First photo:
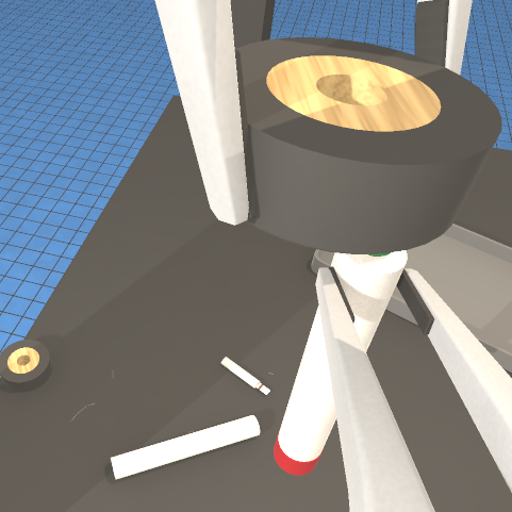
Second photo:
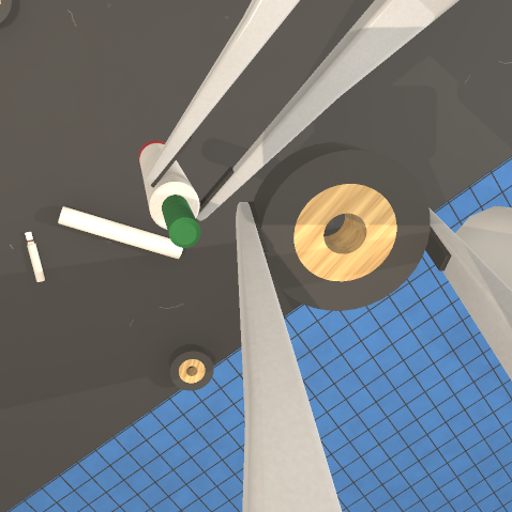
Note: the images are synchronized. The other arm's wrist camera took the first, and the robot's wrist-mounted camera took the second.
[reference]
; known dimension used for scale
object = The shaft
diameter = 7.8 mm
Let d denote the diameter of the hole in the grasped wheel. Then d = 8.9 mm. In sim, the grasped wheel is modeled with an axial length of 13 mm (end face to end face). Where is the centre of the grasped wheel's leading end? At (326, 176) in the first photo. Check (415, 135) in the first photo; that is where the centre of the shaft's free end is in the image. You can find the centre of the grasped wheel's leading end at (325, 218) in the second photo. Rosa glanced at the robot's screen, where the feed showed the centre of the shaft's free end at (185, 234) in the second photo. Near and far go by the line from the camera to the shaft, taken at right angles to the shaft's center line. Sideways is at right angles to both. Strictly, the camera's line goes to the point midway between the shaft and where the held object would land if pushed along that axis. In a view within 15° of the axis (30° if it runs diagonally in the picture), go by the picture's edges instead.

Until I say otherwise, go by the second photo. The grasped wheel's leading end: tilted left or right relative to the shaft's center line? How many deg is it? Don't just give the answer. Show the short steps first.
Leading end at (325, 218)
10 mm back along its center line: (340, 230)
If it were straight, that would be at (342, 230)
The difference has a component of 2.1 px left
At about 4.62 px/mm, that's 2.1 / 4.62 = 0.5 mm
Its rear end leans asin(0.5 / 10) = 3° that way, so its leading end points right
Final answer: Right, 3 deg
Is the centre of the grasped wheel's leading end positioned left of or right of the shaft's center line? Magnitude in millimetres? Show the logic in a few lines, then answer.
Leading end at (325, 218), shaft at (185, 234)
Gap along the axis ≈ 6.4 mm
Pushed straight on, it lands at (315, 211)
Its miss has a component of 129.2 px right
Scale that way ≈ 4.08 px/mm
Offset = 129.2 / 4.08 = 31.7 mm
Final answer: Right, 31.7 mm
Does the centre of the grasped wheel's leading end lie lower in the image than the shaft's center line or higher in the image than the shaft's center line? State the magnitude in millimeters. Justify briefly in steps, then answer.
Leading end at (325, 218), shaft at (185, 234)
Gap along the axis ≈ 6.4 mm
Pushed straight on, it lands at (315, 211)
Its miss has a component of 21.7 px up in the image
Scale that way ≈ 3.96 px/mm
Offset = 21.7 / 3.96 = 5.5 mm
Final answer: Higher, 5.5 mm
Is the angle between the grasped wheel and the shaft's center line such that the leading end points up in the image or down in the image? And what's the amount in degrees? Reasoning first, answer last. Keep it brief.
Leading end at (325, 218)
10 mm back along its center line: (340, 230)
If it were straight, that would be at (342, 230)
The difference has a component of 0.0 px up in the image
At about 4.51 px/mm, that's 0.0 / 4.51 = 0.0 mm
Its rear end leans asin(0.0 / 10) = 0° that way
Final answer: 0 deg
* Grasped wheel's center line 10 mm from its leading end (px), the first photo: (346, 109)
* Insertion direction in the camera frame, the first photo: [-0.02, 0.70, 0.72]
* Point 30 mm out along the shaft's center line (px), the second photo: (203, 280)
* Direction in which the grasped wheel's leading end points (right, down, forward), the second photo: [0.00, -0.28, 0.96]
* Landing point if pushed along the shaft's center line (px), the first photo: (317, 212)
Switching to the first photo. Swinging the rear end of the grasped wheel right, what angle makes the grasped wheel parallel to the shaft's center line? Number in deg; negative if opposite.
-1
